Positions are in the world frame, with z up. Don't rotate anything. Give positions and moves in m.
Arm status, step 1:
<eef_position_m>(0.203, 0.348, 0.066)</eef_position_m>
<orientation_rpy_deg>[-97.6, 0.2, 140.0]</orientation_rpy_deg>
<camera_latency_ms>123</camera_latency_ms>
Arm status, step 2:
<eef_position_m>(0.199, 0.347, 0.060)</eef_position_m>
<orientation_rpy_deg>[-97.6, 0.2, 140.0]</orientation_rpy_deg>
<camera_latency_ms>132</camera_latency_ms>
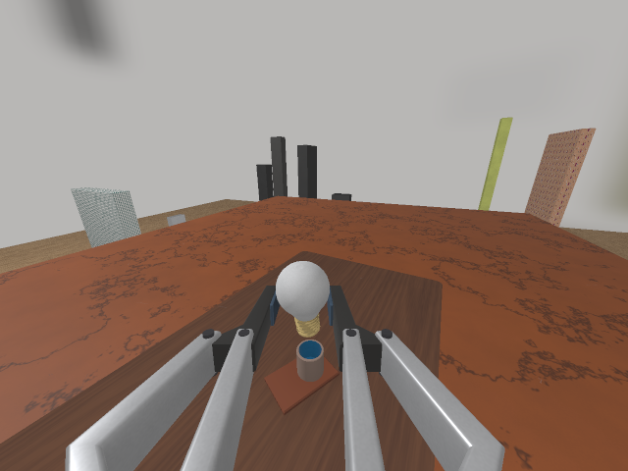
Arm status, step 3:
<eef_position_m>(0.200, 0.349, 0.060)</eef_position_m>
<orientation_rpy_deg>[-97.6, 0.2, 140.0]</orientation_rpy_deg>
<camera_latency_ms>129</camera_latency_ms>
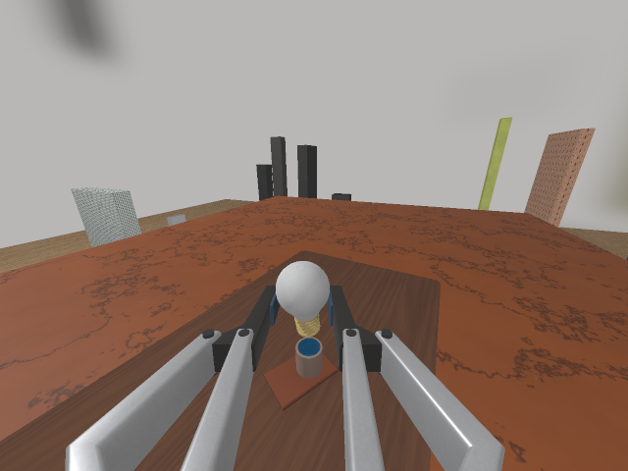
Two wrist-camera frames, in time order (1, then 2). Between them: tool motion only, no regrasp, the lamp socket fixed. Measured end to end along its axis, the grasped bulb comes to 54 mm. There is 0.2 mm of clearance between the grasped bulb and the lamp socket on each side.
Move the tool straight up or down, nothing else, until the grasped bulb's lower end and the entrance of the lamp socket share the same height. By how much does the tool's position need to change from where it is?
(0.000, 0.000, -0.025)
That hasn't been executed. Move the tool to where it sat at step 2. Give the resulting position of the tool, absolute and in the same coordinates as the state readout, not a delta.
(0.199, 0.347, 0.060)
